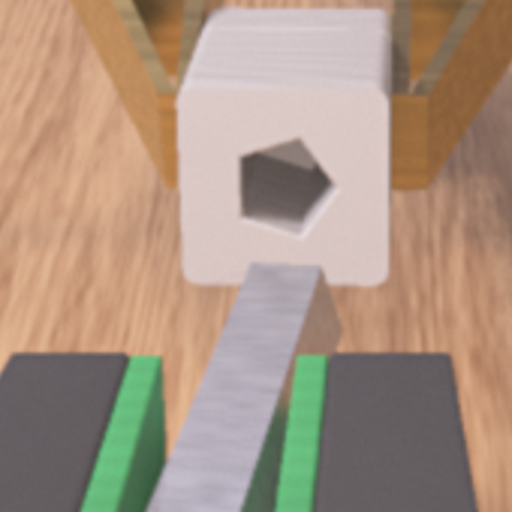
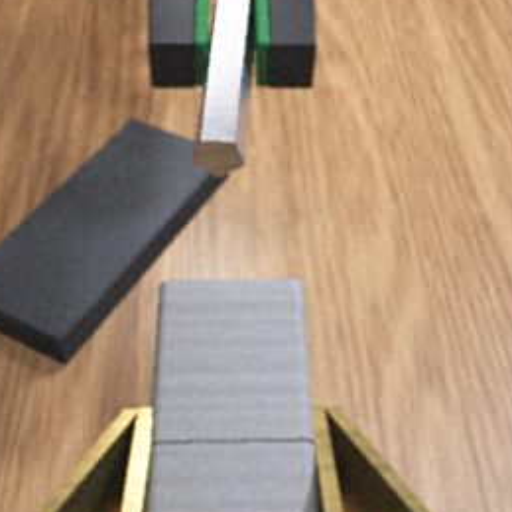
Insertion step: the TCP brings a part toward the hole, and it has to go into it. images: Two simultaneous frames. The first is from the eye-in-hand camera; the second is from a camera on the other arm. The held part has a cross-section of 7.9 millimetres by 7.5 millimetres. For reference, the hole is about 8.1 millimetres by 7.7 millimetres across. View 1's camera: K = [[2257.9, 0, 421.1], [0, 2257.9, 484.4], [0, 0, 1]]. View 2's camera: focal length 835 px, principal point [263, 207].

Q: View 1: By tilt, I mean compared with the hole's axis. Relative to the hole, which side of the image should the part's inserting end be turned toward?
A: Left
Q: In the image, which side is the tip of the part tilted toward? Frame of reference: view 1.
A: Right
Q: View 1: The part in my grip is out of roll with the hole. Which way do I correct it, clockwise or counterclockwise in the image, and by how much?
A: Counterclockwise, by 19°.
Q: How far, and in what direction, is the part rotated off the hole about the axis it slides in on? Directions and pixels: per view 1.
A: 19 degrees clockwise
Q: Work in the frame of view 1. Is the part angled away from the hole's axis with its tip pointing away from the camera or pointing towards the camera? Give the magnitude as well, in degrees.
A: Towards, 1 degree
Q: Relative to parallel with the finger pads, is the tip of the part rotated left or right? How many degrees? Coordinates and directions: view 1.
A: Right, 4 degrees
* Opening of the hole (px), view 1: [284, 188]
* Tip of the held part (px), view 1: [286, 309]
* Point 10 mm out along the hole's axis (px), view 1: [276, 227]
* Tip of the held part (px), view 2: [218, 157]
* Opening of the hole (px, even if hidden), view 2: [231, 319]
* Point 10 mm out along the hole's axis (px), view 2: [230, 255]
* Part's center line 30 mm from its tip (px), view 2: [232, 33]
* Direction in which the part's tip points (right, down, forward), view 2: [-0.04, 0.74, -0.67]
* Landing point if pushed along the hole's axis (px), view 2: [217, 319]
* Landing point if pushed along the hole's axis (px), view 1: [305, 189]
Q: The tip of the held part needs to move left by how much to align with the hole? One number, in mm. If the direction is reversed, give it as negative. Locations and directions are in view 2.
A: -1.7
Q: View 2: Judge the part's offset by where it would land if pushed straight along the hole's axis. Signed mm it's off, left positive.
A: 1.7 mm
